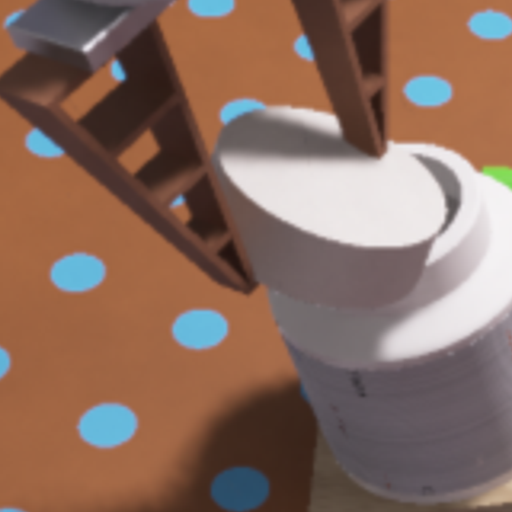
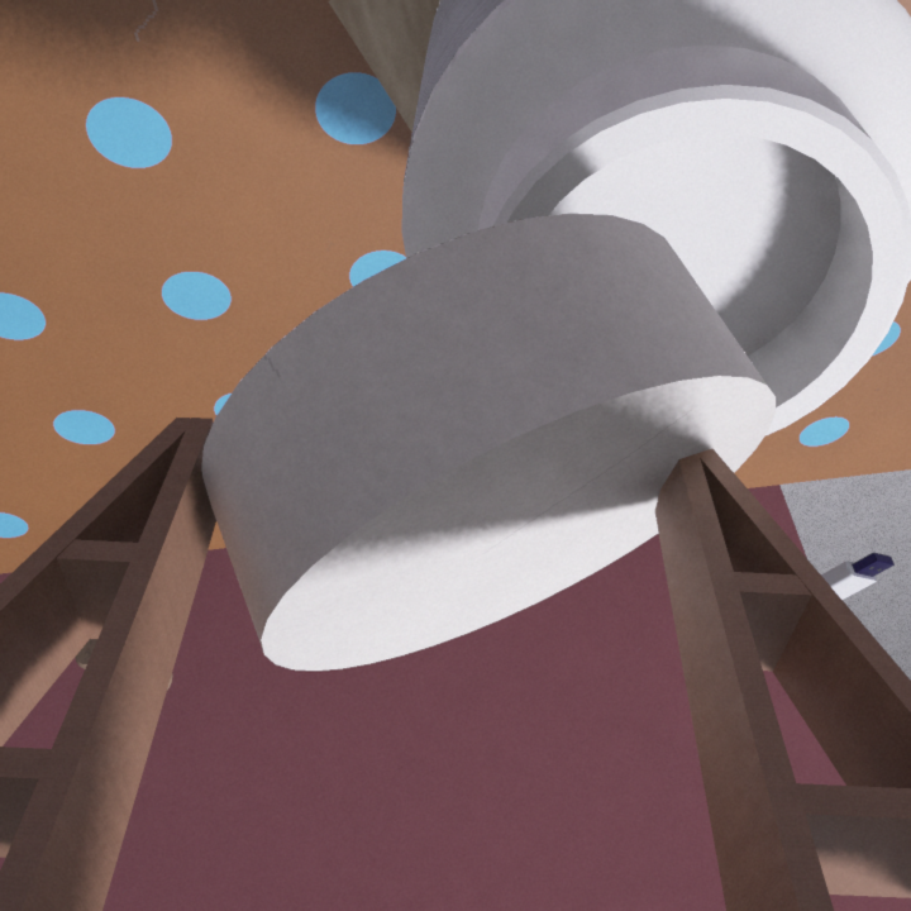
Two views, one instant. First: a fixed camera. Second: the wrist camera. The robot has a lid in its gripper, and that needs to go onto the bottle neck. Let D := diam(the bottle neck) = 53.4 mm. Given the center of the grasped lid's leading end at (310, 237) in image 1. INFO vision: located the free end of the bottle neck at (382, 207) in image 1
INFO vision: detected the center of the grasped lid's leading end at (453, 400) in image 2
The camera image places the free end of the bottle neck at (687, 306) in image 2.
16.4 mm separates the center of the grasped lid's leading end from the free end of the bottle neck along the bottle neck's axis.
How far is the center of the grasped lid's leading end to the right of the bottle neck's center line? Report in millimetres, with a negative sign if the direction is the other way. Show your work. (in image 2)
Leading end at (453, 400), bottle neck at (687, 306)
Gap along the axis ≈ 16.4 mm
Pushed straight on, it lands at (458, 320)
Its miss has a component of 229.7 px left
Scale that way ≈ 7.97 px/mm
Offset = 229.7 / 7.97 = 28.8 mm
Answer: -28.8
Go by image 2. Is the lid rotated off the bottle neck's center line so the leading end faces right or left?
left
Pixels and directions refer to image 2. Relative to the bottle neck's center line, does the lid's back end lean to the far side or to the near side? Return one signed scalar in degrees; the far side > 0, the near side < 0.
27
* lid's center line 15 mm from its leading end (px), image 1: (328, 188)
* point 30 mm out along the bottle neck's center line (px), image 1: (352, 121)
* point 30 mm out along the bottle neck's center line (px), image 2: (736, 470)
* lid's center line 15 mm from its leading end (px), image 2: (510, 512)
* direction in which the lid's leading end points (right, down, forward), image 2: [-0.41, -0.83, 0.38]
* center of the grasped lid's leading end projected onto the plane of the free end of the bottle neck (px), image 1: (328, 283)
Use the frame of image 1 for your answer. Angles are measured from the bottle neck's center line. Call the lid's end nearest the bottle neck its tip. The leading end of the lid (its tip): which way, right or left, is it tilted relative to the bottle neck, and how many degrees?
Left, 34°
